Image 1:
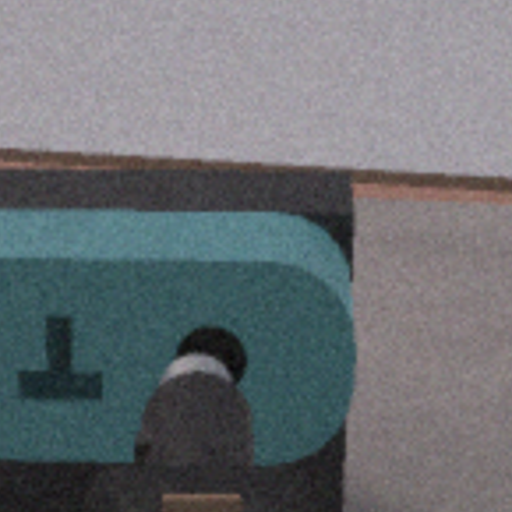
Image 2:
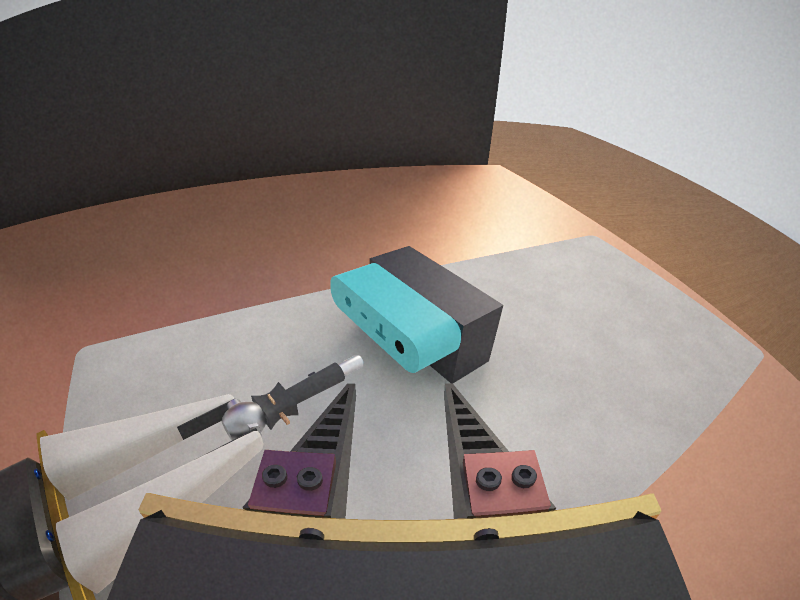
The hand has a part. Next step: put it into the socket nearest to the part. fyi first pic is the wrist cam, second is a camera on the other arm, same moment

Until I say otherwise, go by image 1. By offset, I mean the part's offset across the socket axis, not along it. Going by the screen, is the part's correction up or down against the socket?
The correction is down on the screen.
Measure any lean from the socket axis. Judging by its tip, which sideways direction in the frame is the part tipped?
Left
